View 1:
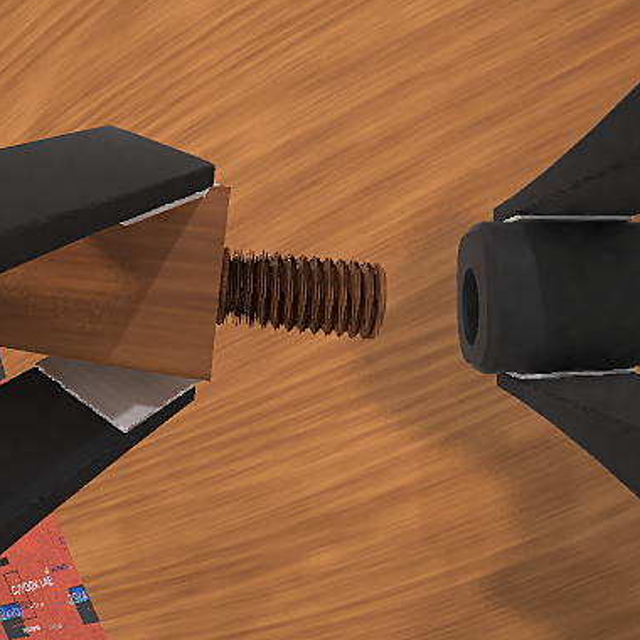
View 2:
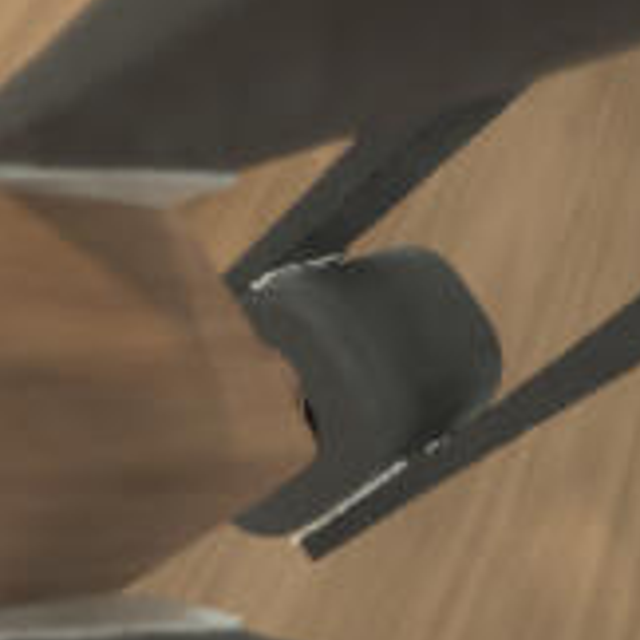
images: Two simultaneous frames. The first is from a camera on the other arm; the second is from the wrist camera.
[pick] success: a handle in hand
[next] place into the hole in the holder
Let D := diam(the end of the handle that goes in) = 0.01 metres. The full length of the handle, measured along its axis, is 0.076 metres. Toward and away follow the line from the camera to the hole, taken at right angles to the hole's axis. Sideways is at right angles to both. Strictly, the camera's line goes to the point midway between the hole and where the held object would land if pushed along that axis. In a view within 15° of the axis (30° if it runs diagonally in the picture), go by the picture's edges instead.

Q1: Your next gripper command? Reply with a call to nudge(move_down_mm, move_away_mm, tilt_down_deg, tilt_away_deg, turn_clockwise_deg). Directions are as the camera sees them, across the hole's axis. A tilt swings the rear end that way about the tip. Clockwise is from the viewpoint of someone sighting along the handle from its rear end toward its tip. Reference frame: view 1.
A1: nudge(0.9, 8.5, 7, 10, 0)
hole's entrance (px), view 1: [470, 306]
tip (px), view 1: [377, 301]
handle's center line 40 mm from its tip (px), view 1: [59, 268]
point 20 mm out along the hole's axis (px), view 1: [328, 309]
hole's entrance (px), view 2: [265, 431]
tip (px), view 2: [250, 403]
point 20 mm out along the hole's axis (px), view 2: [150, 483]
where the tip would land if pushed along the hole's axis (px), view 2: [324, 372]
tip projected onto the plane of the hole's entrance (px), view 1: [484, 299]

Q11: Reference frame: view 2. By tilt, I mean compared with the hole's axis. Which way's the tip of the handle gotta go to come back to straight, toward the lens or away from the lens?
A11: Toward
